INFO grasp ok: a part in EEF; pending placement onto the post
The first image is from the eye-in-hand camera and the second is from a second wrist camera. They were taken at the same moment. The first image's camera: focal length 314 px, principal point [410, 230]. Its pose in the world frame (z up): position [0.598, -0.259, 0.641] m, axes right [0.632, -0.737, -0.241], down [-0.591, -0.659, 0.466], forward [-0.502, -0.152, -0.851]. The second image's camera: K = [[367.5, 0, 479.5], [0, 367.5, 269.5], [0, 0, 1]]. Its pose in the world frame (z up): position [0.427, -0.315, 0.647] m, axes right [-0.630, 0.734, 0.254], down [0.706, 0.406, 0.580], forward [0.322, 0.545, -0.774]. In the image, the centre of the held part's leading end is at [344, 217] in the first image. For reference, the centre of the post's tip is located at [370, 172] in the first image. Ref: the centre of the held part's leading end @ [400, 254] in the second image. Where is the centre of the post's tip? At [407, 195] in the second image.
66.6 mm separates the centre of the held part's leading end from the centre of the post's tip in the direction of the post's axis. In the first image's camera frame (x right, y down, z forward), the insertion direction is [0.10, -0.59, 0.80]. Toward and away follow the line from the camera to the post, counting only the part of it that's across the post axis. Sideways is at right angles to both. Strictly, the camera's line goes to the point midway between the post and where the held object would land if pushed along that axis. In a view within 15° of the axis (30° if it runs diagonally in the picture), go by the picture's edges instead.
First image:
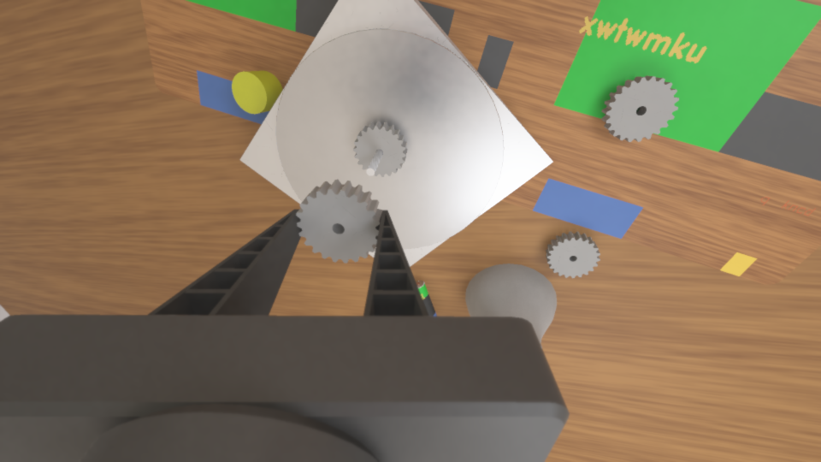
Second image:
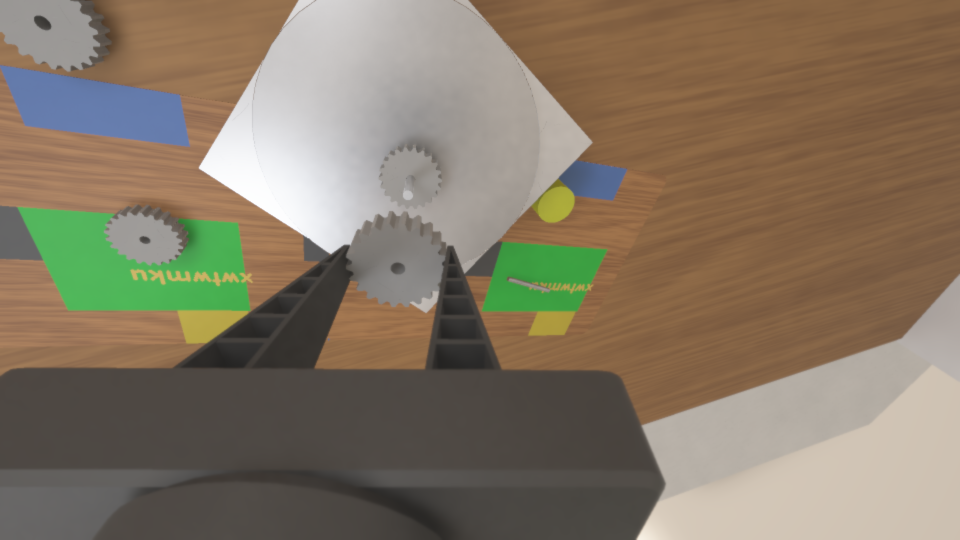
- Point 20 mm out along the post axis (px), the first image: [364, 185]
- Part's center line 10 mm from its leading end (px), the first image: [339, 226]
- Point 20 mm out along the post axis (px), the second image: [405, 206]
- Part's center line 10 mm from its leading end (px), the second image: [398, 266]
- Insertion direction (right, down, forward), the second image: [-0.12, -0.48, 0.87]
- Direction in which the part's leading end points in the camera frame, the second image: [-0.09, -0.56, 0.83]
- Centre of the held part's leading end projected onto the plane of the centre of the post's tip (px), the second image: [408, 205]
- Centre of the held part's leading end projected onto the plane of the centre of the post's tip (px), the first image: [370, 164]

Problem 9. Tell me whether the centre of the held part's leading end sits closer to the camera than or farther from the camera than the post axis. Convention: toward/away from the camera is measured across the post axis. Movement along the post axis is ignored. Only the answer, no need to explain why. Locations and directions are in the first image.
Closer

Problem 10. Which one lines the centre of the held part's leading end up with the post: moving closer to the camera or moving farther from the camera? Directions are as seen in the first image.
Farther

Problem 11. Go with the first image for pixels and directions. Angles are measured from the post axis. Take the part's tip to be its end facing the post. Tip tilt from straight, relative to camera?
5.1° away from the camera.

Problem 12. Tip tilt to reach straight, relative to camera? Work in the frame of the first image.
5.1° toward the camera.

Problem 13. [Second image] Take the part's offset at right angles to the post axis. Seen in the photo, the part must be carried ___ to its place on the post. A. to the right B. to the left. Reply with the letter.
B

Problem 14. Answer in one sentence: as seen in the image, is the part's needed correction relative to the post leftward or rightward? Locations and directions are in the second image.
Its needed correction is leftward.
